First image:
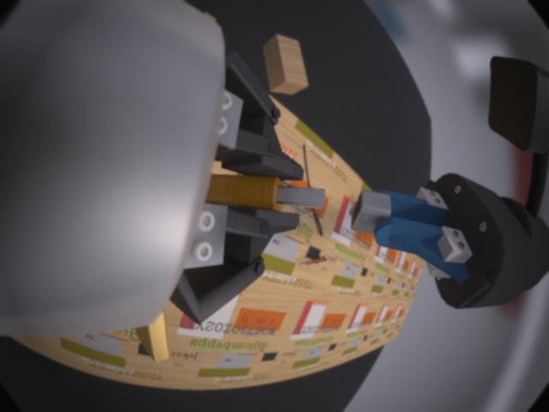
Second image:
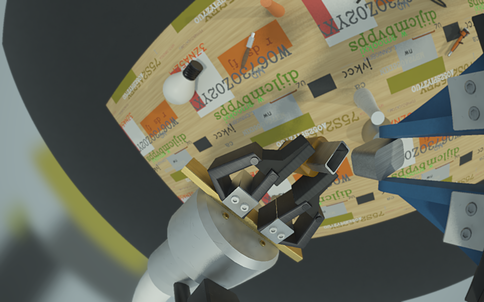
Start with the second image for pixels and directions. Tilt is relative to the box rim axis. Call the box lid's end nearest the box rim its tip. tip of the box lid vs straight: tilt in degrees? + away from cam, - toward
-4°
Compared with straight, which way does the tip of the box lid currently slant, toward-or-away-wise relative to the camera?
Toward the camera
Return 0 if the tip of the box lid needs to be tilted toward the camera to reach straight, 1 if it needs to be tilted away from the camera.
1
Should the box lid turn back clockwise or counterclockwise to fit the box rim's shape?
counterclockwise
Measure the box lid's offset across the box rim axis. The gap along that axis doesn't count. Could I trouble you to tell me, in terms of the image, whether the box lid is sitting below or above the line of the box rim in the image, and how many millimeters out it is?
Above, 1.1 mm
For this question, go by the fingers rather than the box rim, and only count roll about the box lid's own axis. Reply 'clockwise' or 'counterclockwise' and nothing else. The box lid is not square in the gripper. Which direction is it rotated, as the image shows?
counterclockwise
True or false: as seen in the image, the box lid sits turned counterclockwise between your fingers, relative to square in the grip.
True
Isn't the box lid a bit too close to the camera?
No
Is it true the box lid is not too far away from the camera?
No
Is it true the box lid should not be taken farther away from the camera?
Yes
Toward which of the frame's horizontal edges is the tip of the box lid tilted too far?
Toward the top edge
